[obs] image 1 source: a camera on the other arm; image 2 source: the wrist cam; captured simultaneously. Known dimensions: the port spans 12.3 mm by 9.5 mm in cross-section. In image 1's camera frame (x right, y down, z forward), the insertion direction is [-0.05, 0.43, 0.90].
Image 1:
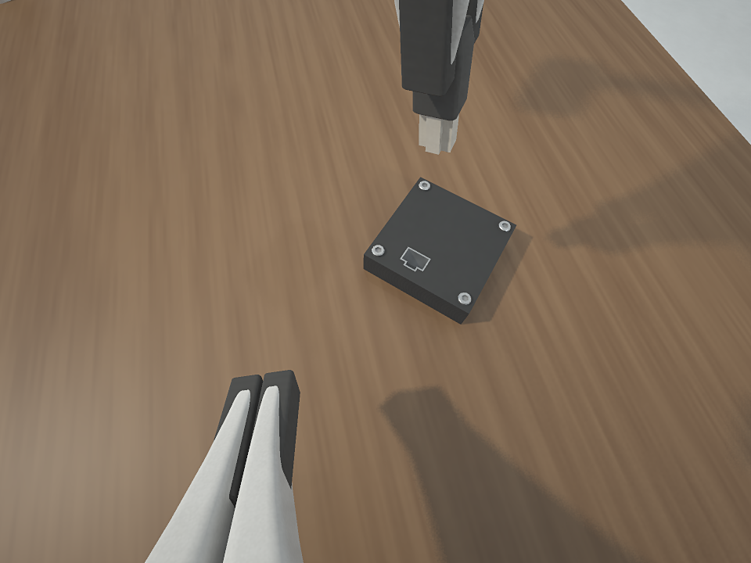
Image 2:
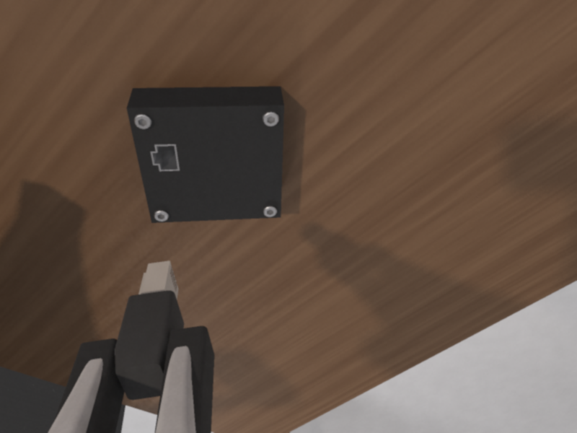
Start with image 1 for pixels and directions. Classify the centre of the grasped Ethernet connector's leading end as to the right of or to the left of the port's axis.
left

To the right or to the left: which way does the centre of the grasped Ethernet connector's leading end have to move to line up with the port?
right

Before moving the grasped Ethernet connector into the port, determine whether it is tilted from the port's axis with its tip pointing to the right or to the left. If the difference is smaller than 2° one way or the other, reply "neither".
right

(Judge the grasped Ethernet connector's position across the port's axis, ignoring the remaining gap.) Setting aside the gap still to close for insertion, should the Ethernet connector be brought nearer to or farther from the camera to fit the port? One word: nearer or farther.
nearer

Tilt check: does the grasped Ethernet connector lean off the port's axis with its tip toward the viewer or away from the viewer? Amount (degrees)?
2° toward
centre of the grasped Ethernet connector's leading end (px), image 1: (437, 143)
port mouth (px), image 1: (415, 258)
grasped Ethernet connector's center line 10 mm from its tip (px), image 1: (438, 119)
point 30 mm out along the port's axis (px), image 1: (424, 227)
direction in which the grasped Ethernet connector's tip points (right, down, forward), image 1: [0.09, 0.49, 0.87]
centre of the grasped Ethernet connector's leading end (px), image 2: (163, 276)
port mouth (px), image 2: (167, 157)
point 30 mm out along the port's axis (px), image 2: (160, 203)
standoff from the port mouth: 72 mm
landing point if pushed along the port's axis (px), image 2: (180, 146)
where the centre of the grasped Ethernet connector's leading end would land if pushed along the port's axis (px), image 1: (411, 245)

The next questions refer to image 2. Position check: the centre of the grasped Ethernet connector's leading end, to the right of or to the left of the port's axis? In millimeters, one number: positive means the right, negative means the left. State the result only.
5

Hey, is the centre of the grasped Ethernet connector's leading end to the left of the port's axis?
no

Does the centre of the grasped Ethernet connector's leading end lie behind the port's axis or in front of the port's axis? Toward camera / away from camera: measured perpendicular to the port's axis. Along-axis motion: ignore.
in front

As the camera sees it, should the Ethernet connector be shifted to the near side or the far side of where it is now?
the far side
